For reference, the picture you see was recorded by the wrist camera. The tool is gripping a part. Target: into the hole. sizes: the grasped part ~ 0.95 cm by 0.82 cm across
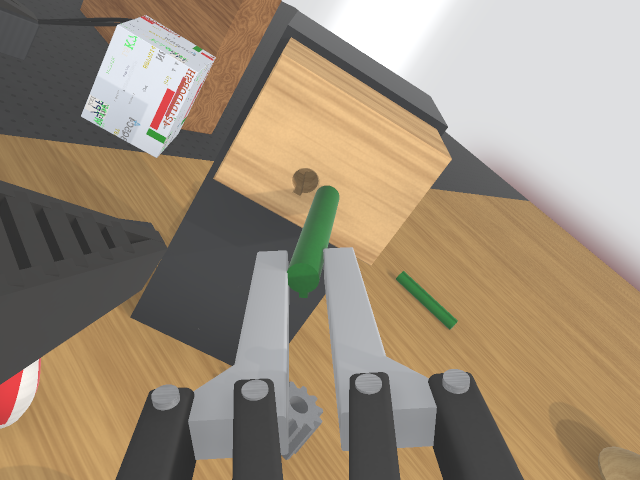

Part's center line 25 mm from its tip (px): (318, 226)
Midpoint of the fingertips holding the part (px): (306, 264)
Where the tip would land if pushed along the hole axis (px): (327, 195)
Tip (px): (327, 197)
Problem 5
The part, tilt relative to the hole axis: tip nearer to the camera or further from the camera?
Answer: Further
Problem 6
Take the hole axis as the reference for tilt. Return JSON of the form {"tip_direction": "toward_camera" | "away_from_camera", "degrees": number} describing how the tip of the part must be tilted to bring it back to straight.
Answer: {"tip_direction": "toward_camera", "degrees": 3}
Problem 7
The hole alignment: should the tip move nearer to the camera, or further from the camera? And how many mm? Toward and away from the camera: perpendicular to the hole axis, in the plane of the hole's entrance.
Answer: Nearer, 4 mm
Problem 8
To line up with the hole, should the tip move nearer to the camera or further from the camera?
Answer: Nearer
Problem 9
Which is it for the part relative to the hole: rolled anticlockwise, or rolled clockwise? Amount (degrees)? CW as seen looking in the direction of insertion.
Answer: Anticlockwise, 33°
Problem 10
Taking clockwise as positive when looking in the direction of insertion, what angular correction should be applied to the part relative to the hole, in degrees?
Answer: 33°
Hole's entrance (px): (305, 181)
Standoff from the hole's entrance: 2 mm
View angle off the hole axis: 22°
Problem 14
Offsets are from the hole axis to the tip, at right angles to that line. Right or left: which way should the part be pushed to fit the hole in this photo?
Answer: It should be pushed to the left.
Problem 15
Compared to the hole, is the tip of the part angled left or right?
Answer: Right.
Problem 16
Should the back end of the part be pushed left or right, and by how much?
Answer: Right, 5°
